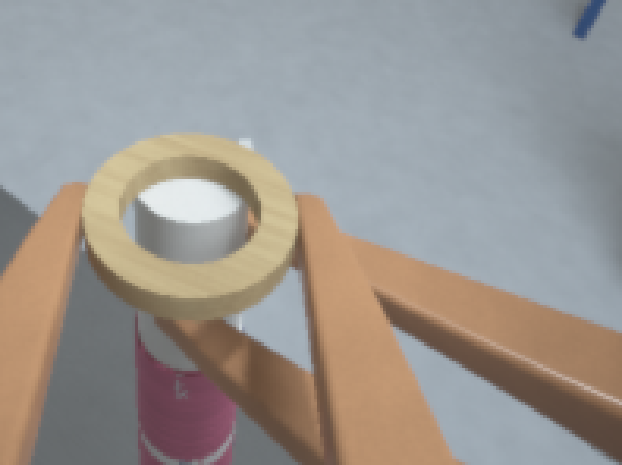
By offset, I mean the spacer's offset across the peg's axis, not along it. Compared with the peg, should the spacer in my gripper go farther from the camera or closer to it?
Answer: It should go farther from the camera.
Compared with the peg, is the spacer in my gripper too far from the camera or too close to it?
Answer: It's too close to the camera.
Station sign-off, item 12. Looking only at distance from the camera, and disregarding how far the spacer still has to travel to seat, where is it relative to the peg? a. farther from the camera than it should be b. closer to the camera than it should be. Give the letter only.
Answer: b
